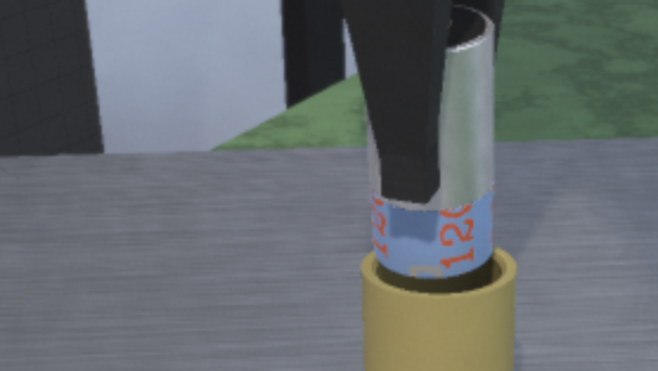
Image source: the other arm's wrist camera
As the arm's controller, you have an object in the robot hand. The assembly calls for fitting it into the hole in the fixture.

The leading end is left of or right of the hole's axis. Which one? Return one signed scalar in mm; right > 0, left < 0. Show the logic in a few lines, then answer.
Leading end at (433, 248), hole at (438, 266)
Gap along the axis ≈ 2.9 mm
Pushed straight in, it lands at (433, 260)
Its miss has a component of 5.6 px left
Scale that way ≈ 4.57 px/mm
Offset = 5.6 / 4.57 = 1.2 mm
So: -1.2
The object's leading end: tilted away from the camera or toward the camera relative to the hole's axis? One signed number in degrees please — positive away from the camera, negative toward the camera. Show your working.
If it were straight, the object would be seen about 68° from end-on
It's seen about 60° from end-on
Its upper end leans 68 - 60 = 8° toward the camera, so its leading end points away from the camera
So: 8
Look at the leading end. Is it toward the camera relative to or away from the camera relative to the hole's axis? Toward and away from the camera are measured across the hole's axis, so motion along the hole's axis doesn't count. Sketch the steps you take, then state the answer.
Leading end at (433, 248), hole at (438, 266)
Gap along the axis ≈ 2.9 mm
Pushed straight in, it lands at (433, 260)
Its miss has a component of 5.1 px away from the camera
Scale that way ≈ 1.81 px/mm
Offset = 5.1 / 1.81 = 2.8 mm
So: away
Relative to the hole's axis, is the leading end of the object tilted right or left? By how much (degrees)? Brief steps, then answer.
Leading end at (433, 248)
10 mm back along its center line: (432, 207)
If it were straight, that would be at (433, 205)
The difference has a component of 1.2 px left
At about 4.67 px/mm, that's 1.2 / 4.67 = 0.3 mm
Its upper end leans asin(0.3 / 10) = 2° that way, so its leading end points right
So: 2 degrees right
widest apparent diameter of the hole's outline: 126 px
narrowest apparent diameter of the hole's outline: 50 px
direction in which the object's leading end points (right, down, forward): [0.02, 0.78, 0.63]
